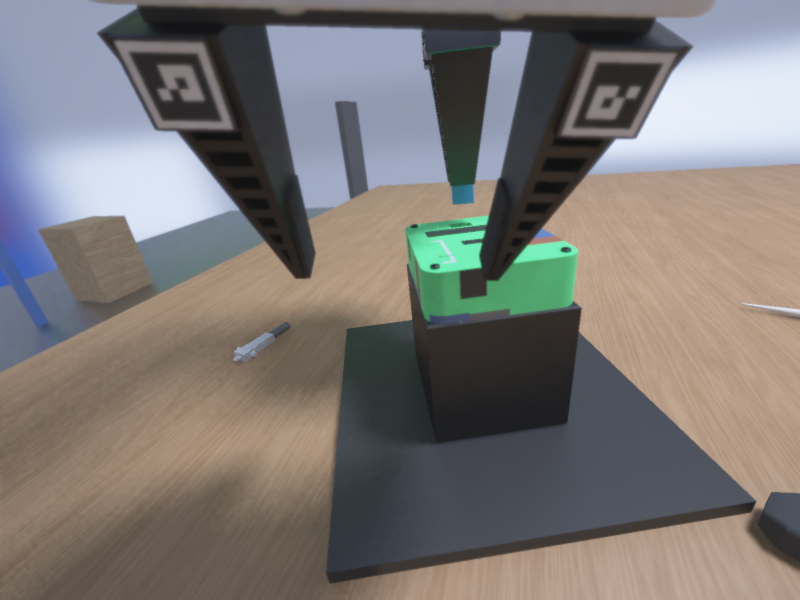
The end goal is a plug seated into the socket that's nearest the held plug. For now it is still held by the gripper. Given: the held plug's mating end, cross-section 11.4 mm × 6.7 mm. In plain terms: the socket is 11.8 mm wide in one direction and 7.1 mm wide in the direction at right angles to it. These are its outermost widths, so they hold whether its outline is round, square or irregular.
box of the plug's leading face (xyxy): [452, 201, 474, 205]
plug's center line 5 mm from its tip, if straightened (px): [463, 193]
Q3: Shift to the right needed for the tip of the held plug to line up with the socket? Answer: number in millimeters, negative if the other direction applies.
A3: -1.8
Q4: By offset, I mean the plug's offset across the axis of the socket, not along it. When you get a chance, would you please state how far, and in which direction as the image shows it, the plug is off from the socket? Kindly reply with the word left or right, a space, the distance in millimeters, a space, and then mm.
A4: right 1.8 mm
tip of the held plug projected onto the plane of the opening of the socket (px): [463, 222]
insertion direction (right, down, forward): [0.10, 0.90, 0.42]
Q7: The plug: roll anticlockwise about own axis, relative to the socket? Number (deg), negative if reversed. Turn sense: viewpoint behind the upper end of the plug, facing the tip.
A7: -15
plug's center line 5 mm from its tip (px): [462, 193]
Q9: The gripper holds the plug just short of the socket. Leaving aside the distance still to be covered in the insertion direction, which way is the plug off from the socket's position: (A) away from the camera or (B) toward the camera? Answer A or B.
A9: A
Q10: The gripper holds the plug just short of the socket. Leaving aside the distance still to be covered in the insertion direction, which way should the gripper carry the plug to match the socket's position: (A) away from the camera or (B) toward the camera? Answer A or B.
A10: B
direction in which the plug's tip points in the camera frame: [0.10, 0.92, 0.39]
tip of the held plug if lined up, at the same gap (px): [460, 205]
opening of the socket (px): [460, 224]
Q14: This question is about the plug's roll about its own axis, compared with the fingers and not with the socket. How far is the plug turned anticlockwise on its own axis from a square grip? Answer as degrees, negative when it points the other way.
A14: -7
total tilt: 2°
